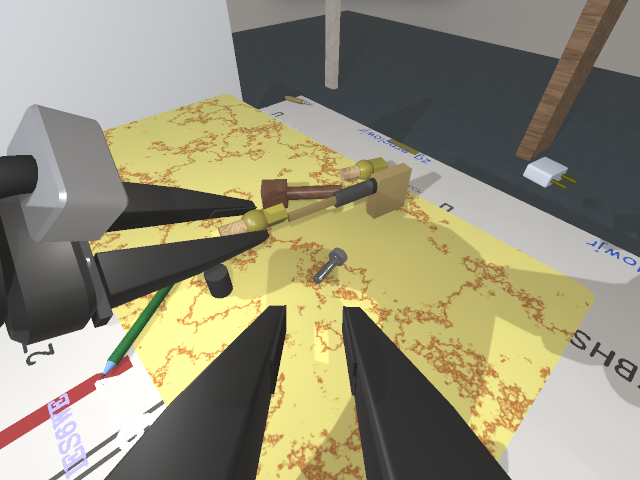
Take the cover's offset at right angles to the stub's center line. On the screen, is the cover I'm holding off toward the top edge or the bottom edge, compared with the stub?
top
